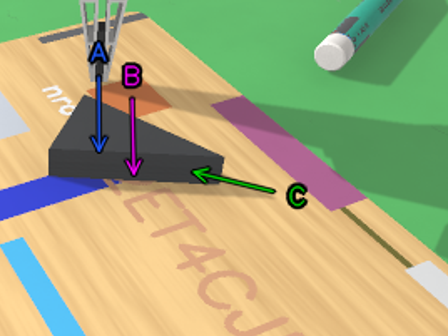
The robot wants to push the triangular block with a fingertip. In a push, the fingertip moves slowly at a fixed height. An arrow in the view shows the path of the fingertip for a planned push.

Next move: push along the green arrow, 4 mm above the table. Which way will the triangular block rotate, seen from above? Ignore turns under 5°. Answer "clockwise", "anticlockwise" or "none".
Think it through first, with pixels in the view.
The push goes from (273, 191) to (194, 172).
In the view, it goes mostly left.
The center of mass is at (116, 145). Projected to the push's height, it's at (115, 153).
The push's line passes through the center of mass.
Pushing left, through the center of mass, slides it with almost no turn.
Answer: none
